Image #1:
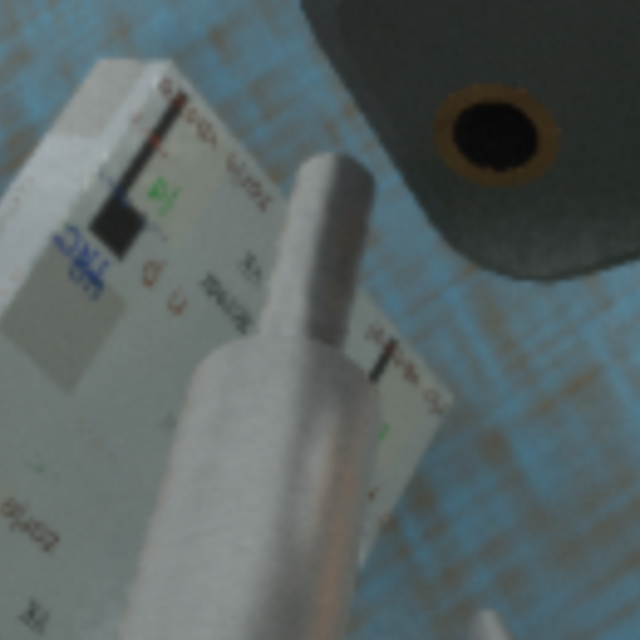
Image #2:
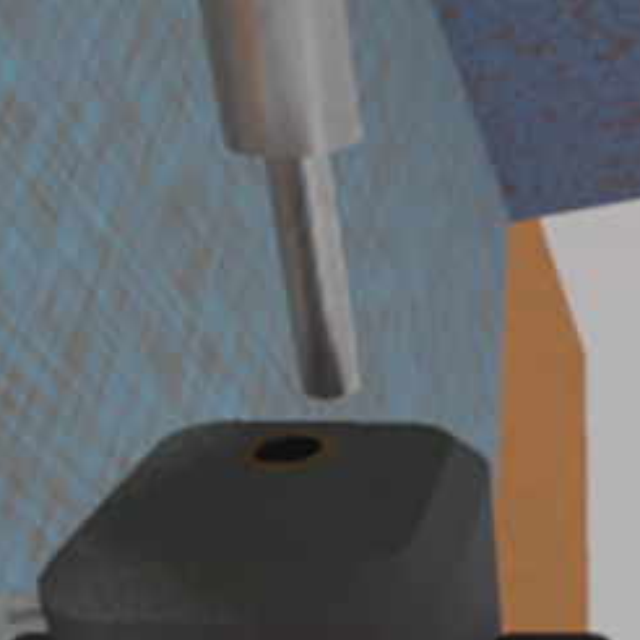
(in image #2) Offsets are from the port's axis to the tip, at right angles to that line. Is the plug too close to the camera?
No.
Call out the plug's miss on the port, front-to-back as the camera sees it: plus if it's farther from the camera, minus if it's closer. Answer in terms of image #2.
+8 mm
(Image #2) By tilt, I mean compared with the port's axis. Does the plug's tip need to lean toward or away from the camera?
It needs to lean toward the camera.
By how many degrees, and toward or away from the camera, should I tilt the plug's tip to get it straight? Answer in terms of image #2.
5 degrees, toward the camera.
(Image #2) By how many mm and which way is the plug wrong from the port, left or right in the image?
3 mm right
